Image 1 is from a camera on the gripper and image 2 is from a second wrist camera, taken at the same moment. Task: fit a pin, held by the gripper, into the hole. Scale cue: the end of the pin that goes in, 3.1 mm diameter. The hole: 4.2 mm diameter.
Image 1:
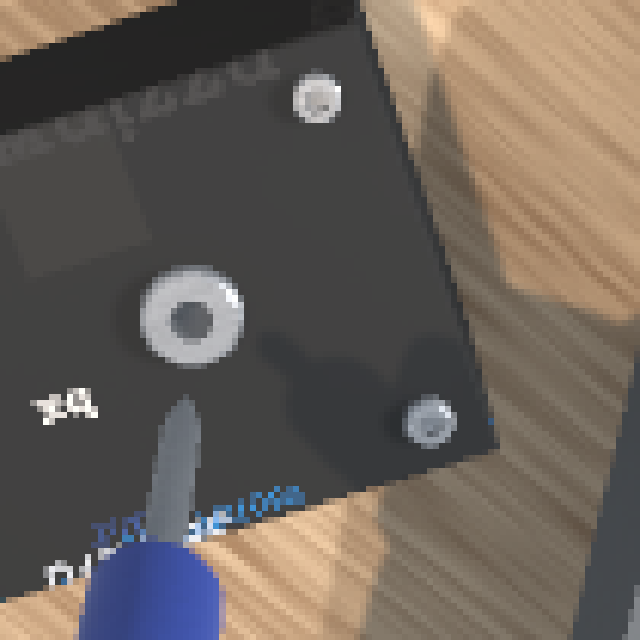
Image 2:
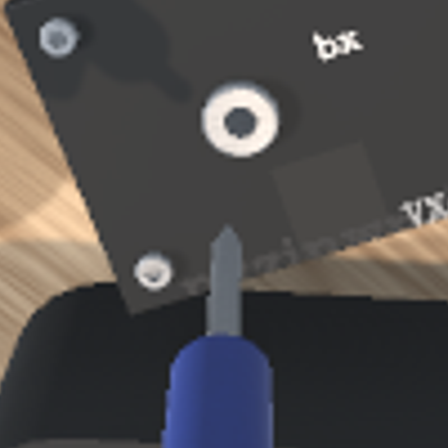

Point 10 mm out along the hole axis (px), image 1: (187, 372)
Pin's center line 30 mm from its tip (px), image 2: (220, 391)
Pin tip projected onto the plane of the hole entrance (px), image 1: (194, 288)
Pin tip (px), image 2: (228, 226)
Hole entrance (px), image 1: (191, 321)
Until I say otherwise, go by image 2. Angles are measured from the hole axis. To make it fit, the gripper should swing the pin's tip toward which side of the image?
Right
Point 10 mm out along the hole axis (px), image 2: (236, 156)
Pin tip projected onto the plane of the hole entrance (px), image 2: (238, 146)
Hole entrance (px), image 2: (240, 122)
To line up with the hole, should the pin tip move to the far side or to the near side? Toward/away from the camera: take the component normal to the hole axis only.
Near side
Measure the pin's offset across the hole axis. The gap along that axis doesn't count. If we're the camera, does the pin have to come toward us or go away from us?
toward us
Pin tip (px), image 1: (186, 399)
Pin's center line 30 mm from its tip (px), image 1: (151, 618)
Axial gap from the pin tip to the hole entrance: 21 mm
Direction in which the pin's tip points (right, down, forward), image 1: [0.04, -0.24, 0.97]
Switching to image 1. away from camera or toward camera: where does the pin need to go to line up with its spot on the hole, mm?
away from camera, 3 mm
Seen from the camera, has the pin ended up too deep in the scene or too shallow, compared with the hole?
Too shallow
